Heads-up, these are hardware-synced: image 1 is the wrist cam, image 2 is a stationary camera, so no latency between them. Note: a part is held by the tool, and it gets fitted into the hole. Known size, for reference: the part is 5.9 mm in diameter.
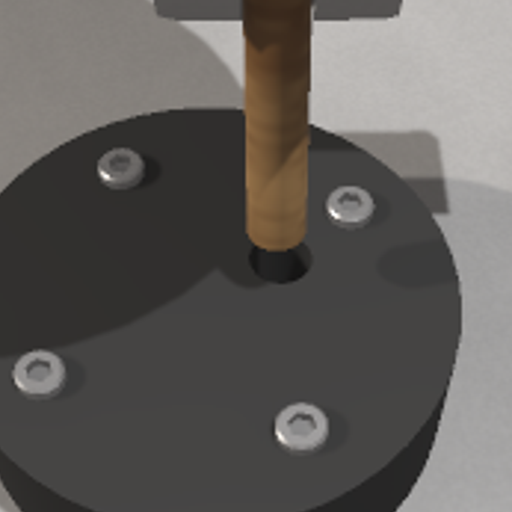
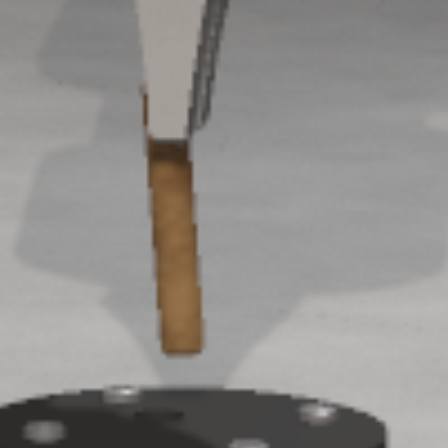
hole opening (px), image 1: [281, 257]
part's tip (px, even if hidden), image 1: [276, 233]
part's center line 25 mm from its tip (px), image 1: [277, 36]
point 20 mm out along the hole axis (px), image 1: [284, 132]
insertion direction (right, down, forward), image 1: [0.00, 0.78, 0.63]
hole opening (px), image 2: [158, 413]
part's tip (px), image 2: [183, 353]
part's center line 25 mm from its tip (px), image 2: [169, 168]
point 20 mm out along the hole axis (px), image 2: [161, 266]
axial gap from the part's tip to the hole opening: 8.5 mm
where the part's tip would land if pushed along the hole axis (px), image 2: [182, 415]
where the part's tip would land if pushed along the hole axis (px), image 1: [275, 282]
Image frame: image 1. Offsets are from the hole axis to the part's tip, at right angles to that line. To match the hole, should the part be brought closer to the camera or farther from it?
Farther
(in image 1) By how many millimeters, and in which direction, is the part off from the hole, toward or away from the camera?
3.3 mm toward the camera
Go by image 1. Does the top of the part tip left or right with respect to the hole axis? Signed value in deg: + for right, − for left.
0
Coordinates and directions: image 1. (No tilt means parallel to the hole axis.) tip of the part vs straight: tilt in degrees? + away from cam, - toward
-5°
